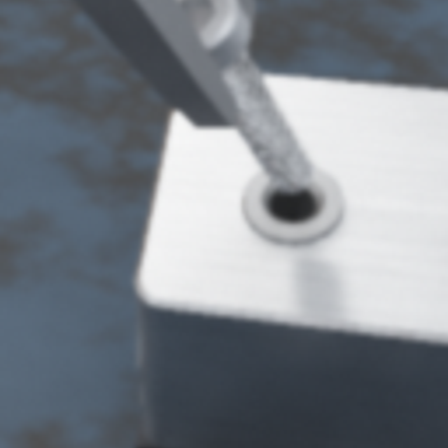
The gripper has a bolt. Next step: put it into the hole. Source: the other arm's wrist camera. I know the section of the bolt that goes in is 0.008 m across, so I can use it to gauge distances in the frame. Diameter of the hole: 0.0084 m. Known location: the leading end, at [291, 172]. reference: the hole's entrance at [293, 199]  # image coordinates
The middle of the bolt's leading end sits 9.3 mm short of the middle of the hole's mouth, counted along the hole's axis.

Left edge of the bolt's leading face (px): [269, 173]
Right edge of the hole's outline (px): [318, 201]
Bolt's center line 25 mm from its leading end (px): [248, 103]
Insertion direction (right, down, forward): [0.15, 0.55, 0.82]
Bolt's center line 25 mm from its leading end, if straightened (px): [299, 71]
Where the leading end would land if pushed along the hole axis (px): [289, 205]
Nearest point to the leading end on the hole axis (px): [295, 165]

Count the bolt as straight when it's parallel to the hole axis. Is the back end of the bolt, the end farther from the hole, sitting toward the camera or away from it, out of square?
Toward the camera

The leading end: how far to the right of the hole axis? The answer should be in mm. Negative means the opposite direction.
-0.6

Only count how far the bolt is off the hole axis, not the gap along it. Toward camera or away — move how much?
1.4 mm away from the camera.

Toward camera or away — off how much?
1.4 mm toward the camera.
